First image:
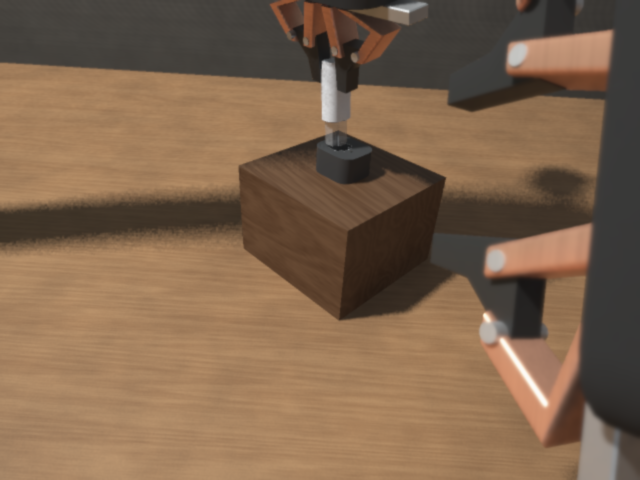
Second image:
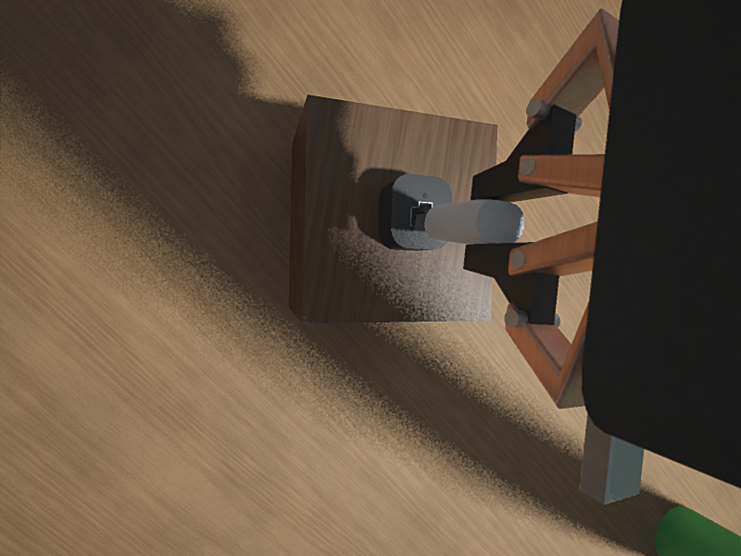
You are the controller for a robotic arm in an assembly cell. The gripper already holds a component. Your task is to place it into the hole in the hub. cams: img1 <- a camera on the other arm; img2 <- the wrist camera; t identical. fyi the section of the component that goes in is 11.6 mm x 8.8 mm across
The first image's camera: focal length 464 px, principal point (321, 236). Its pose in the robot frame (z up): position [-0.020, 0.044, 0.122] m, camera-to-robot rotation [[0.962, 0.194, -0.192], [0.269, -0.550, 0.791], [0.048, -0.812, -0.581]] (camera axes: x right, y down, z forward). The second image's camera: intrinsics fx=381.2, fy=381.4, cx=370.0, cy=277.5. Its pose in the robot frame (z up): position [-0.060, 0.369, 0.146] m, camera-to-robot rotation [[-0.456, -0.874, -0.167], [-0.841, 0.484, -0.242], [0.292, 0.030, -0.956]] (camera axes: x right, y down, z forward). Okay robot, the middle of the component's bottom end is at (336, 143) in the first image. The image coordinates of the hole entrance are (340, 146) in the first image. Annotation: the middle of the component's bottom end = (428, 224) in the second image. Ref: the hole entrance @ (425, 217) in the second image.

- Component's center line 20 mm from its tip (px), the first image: (336, 110)
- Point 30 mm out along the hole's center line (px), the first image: (344, 98)
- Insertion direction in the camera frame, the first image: [-0.05, 0.81, 0.58]
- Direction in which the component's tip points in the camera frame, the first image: [0.01, 0.85, 0.53]
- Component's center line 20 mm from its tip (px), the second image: (452, 224)
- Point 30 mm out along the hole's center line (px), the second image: (464, 206)
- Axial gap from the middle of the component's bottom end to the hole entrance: 1.5 mm
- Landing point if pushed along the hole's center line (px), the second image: (426, 225)
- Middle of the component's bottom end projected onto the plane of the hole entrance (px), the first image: (336, 145)
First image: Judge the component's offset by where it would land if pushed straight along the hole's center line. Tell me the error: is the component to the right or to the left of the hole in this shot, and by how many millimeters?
To the left, 2.8 millimeters
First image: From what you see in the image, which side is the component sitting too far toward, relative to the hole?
The left
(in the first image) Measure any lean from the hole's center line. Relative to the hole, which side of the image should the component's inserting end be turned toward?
Left
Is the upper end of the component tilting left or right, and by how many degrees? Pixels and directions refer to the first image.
Left, 4 degrees
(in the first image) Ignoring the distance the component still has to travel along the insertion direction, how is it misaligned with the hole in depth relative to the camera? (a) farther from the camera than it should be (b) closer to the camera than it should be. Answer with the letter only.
a
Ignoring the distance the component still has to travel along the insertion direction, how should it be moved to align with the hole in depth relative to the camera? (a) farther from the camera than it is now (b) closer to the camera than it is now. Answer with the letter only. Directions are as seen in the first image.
b
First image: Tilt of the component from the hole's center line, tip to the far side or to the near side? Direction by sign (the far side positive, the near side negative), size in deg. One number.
-4
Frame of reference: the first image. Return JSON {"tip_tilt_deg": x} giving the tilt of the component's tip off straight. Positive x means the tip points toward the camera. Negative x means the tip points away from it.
{"tip_tilt_deg": 4}
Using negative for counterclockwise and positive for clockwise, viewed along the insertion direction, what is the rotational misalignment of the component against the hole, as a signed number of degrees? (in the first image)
+4°
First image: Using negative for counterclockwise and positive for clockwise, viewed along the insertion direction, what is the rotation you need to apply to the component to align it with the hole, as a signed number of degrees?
-4°
